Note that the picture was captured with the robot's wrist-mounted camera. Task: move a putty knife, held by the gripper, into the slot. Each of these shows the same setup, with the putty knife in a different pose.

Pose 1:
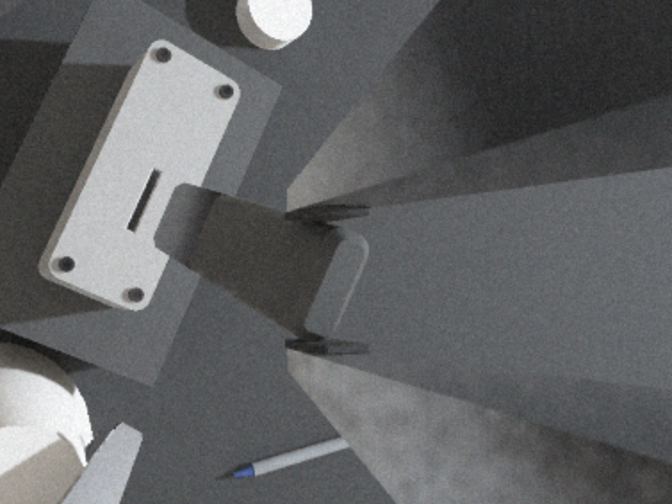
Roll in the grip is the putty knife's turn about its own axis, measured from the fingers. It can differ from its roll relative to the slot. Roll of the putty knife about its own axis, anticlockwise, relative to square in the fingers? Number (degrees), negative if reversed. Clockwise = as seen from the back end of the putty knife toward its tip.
-21

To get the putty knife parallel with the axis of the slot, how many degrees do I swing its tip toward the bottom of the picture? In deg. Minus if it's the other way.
11

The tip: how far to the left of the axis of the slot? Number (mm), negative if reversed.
1

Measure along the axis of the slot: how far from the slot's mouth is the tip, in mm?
Hard to tell when looking along the axis: about 15 to 44 mm. A look from the side would settle it.

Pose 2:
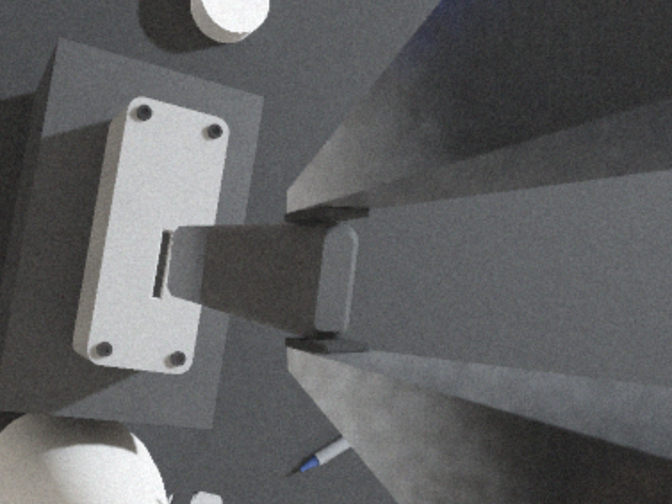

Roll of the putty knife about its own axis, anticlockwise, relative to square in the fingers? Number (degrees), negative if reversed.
-6

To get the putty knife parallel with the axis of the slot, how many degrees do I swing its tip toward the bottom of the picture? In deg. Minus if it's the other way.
3

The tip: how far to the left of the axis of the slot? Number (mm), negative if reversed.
3

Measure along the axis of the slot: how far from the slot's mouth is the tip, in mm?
Hard to tell when looking along the axis: about 7 to 35 mm. A look from the side would settle it.

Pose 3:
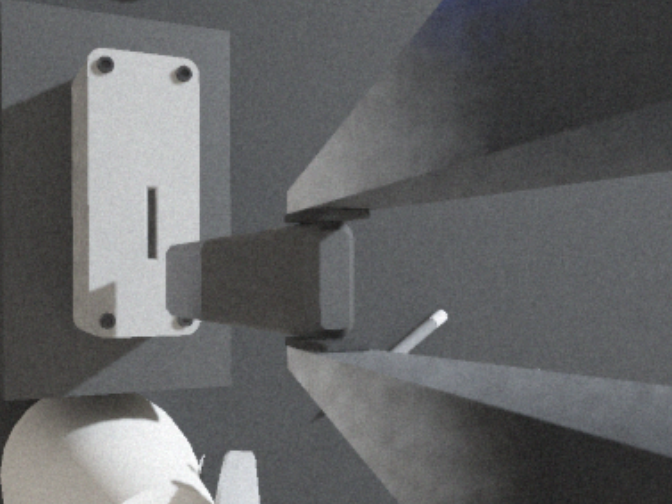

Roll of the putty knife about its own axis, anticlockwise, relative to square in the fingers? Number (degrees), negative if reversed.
0

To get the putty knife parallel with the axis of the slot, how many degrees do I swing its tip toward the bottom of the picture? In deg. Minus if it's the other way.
0

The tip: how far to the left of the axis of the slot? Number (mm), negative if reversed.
-2

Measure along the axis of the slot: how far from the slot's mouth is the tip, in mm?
Hard to tell when looking along the axis: about 0 to 21 mm. A look from the side would settle it.

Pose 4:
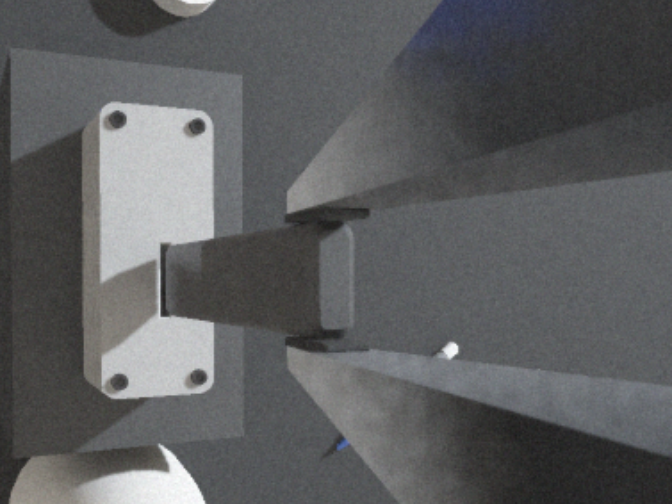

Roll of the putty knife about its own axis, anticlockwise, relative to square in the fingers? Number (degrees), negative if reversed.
0

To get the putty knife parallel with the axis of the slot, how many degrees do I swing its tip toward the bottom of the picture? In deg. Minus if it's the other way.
0

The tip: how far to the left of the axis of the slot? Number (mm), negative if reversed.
0

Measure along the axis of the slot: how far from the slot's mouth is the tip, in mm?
Hard to tell when looking along the axis: about 0 to 13 mm. A look from the side would settle it.

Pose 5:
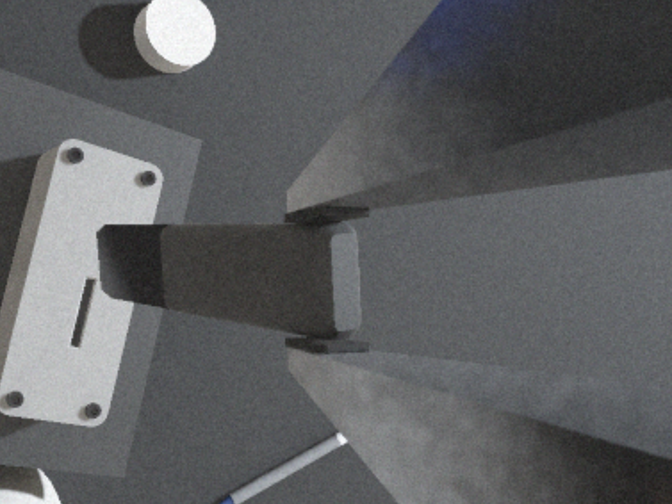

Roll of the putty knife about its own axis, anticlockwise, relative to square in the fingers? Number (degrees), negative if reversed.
6

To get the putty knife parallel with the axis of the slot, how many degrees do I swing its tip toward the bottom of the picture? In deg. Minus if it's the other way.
2

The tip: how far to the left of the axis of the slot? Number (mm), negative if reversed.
1

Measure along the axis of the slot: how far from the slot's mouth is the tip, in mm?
Hard to tell when looking along the axis: about 11 to 39 mm. A look from the side would settle it.

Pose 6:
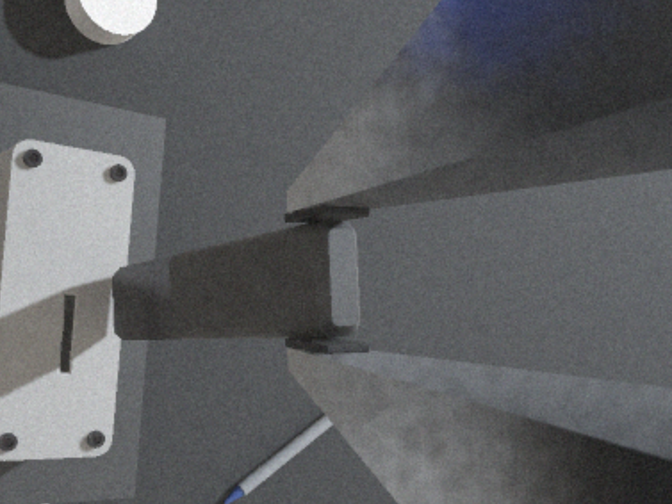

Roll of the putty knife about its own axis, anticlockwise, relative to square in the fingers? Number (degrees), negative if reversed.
0

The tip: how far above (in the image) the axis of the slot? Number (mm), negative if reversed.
11
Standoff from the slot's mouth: 1 mm

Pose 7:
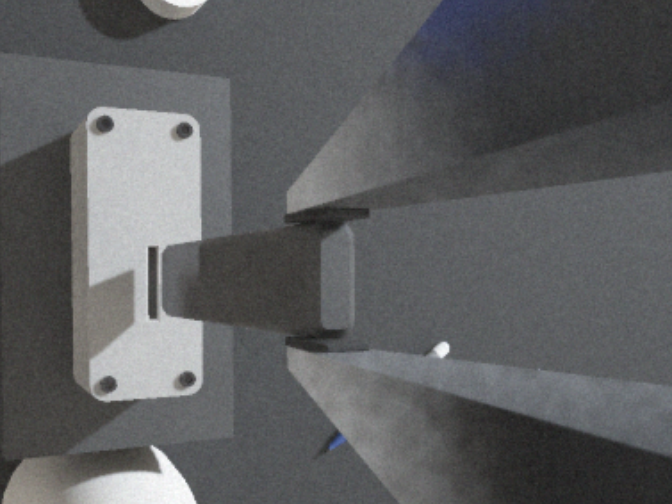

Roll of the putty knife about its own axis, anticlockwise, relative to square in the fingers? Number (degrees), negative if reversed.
0

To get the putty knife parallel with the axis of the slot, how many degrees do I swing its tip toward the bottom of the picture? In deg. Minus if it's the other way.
0

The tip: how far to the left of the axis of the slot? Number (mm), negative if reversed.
-2

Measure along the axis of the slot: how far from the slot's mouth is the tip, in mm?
Hard to tell when looking along the axis: about 0 to 17 mm. A look from the side would settle it.

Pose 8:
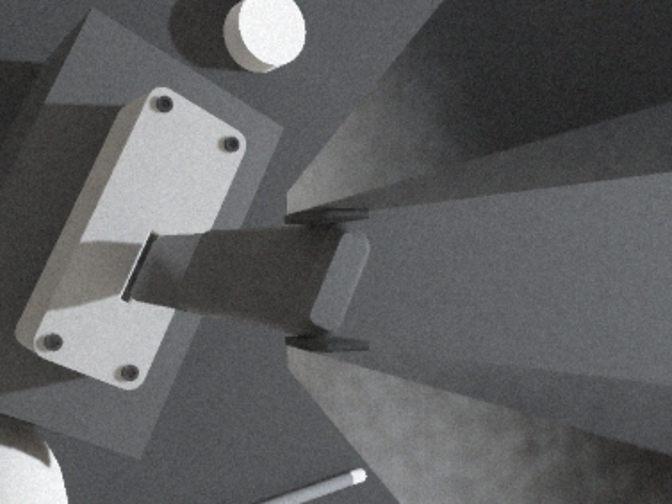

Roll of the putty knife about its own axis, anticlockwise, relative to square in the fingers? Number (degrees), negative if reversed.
-25

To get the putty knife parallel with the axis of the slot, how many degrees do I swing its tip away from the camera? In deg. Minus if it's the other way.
0

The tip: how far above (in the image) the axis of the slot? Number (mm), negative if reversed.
0
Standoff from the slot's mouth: 2 mm
